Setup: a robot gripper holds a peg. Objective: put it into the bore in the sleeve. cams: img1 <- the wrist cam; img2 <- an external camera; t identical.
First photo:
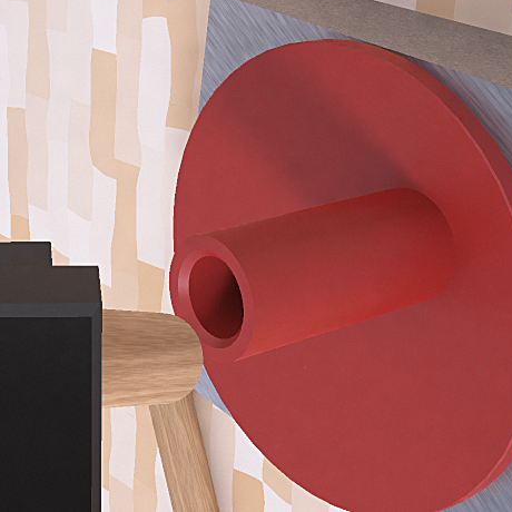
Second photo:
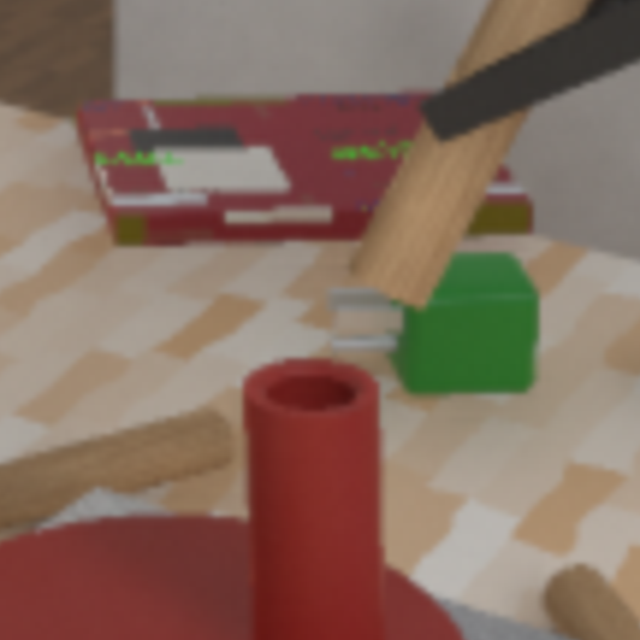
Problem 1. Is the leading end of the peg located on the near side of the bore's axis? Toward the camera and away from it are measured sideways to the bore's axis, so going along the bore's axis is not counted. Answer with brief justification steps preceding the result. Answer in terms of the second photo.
The second photo: tip at (385, 286), bore at (310, 386)
The first photo: tip at (161, 358), bore at (209, 299)
Let g be the gap along the axis, d the offset away from the second photo's camera, and s the offset to the right in the second photo
s ≈ 14.9 mm
In the second photo it looks 19.3 mm out along the axis: 0.9 g + 0.44 d - 0.01 s = 19.3
In the first photo it looks 7.9 mm across the axis (down is positive): -1.0 d + 0.07 s = 7.9
Solving: g = 25.0 mm, d = -6.9 mm
So: yes

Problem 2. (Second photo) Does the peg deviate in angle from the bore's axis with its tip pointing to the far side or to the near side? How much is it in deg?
12° to the near side

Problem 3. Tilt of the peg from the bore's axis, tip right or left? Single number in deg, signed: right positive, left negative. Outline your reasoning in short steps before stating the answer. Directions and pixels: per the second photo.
Tip at (385, 286)
50 mm back along its center line: (507, 59)
If it were straight, that would be at (379, 42)
The difference has a component of 129.3 px right
At about 5.44 px/mm, that's 129.3 / 5.44 = 23.8 mm
Its back end leans asin(23.8 / 50) = 28° that way, so its tip points left
So: -28
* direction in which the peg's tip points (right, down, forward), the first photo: [0.54, 0.11, 0.83]
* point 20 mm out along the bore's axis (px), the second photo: (307, 294)
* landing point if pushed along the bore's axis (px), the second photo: (388, 403)
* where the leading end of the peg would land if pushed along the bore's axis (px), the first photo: (265, 327)

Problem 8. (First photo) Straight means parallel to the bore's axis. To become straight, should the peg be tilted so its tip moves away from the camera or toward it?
It should be tilted so its tip moves toward the camera.

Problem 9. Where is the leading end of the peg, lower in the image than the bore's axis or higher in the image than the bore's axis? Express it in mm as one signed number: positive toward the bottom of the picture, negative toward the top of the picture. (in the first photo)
8.3
